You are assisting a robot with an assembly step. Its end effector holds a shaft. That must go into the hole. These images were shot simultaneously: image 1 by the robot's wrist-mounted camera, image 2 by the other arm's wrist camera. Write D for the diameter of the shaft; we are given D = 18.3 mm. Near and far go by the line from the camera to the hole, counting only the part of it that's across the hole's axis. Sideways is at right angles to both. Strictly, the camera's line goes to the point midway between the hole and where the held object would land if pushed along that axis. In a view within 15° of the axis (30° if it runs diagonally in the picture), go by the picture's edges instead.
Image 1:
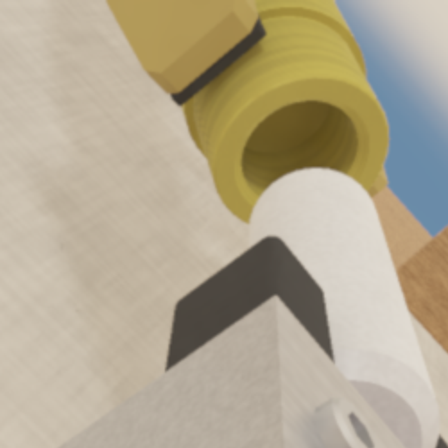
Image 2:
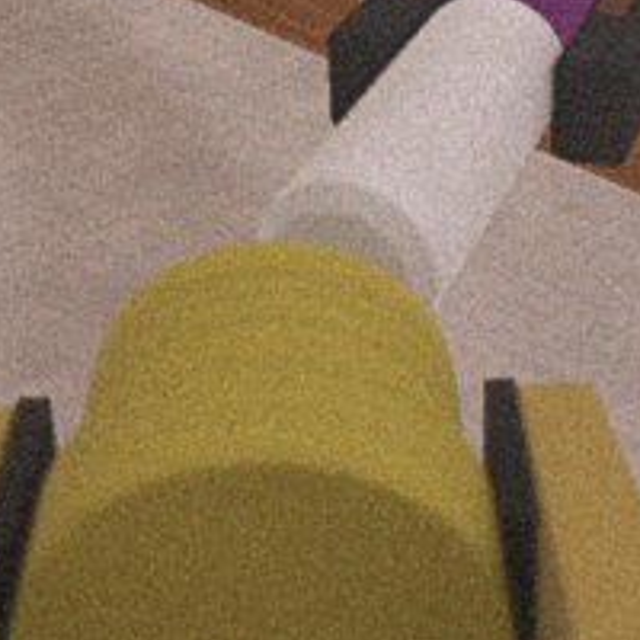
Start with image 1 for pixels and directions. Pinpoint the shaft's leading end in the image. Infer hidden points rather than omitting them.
(312,227)
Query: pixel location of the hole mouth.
(302,160)
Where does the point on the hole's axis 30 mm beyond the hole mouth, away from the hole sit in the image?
(356,289)
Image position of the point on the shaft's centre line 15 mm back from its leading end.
(319,272)
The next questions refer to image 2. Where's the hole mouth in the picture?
(275,396)
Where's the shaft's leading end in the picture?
(337,279)
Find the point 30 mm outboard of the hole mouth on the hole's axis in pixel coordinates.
(282,218)
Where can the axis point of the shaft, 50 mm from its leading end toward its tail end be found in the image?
(491,67)
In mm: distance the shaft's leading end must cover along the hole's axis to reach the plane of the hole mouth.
20 mm
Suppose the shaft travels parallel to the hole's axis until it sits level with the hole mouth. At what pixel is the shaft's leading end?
(339,404)
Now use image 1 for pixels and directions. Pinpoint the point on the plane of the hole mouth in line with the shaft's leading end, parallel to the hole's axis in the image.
(279,145)
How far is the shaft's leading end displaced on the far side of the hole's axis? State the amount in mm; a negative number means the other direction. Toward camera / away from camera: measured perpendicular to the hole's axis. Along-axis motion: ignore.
-5
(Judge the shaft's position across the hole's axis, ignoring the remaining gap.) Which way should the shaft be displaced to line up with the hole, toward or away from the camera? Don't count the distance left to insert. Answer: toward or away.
away
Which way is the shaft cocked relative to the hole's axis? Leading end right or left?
right
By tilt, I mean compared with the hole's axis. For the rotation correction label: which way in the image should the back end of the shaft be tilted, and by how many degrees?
Right, 5°
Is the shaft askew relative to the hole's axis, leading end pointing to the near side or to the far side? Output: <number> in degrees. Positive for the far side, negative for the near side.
21
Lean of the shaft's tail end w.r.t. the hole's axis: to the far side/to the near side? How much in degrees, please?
near side, 21°
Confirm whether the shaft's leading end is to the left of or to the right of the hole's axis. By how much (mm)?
left, 2 mm
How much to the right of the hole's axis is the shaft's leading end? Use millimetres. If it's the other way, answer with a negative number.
-2
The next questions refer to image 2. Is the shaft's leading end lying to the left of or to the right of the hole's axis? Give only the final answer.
right
